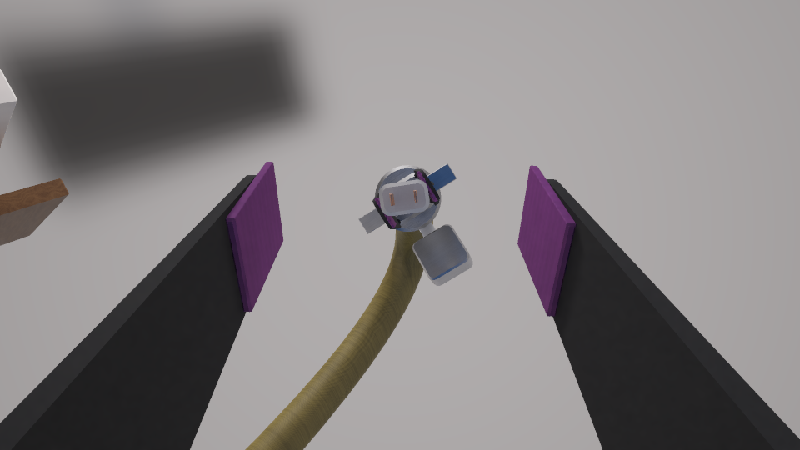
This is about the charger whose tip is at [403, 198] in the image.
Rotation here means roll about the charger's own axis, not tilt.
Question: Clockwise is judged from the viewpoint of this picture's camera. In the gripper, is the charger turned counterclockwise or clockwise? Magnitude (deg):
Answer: Clockwise, 24 degrees
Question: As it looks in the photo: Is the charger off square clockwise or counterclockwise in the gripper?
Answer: Clockwise
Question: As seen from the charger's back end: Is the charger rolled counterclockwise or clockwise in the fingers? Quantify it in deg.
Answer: Counterclockwise, 24 degrees
